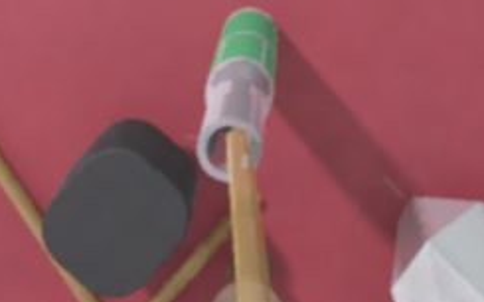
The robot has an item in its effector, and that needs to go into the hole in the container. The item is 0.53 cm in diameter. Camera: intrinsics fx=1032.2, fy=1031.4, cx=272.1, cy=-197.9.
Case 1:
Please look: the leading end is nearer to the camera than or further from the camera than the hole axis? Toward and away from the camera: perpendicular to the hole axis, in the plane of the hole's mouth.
nearer
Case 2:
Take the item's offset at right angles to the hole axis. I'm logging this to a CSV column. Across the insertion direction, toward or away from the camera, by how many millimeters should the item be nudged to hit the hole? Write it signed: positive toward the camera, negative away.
-3.2
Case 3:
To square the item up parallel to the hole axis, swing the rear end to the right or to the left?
left
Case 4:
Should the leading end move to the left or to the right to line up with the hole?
left
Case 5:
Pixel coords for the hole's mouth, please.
(229,149)
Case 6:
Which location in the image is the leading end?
(238,138)
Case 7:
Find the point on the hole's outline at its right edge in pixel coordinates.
(253,153)
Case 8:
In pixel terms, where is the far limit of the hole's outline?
(225,173)
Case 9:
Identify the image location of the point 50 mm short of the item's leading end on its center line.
(248,241)
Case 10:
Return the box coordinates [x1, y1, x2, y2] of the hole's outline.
[205, 125, 253, 173]
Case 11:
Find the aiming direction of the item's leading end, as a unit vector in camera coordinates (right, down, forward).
[-0.07, -0.04, 1.00]
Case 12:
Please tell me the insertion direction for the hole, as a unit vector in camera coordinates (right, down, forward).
[0.02, -0.01, 1.00]
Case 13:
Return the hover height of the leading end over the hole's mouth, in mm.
1.3 mm
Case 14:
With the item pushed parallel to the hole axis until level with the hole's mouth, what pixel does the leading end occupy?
(238,136)
